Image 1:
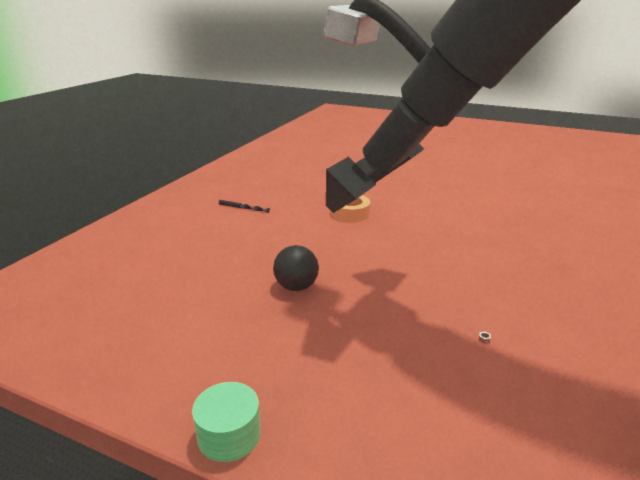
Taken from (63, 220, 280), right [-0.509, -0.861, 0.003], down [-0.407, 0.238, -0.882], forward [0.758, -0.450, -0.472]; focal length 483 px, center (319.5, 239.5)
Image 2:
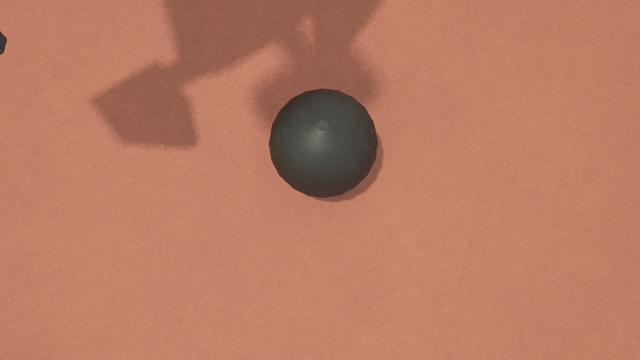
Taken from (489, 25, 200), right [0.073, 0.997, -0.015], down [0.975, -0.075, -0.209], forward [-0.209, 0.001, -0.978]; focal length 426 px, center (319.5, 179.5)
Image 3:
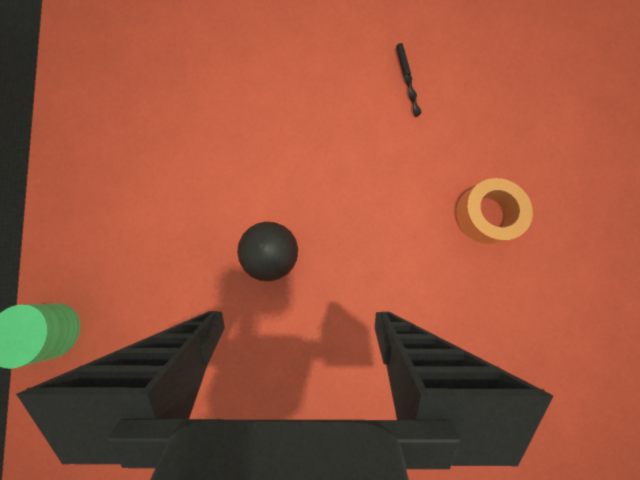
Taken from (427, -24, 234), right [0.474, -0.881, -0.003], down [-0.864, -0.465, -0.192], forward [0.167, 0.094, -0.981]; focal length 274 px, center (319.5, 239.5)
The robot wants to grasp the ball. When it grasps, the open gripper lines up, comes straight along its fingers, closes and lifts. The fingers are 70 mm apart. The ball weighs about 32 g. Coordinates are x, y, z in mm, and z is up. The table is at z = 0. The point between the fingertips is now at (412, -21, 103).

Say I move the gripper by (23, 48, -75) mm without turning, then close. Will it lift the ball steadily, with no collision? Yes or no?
Yes

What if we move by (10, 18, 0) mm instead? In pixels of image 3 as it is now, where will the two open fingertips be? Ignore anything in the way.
(203, 281) and (351, 281)

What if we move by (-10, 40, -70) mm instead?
(203, 296) and (299, 296)

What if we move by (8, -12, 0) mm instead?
(255, 315) and (406, 316)

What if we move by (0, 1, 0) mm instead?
(222, 318) and (373, 318)
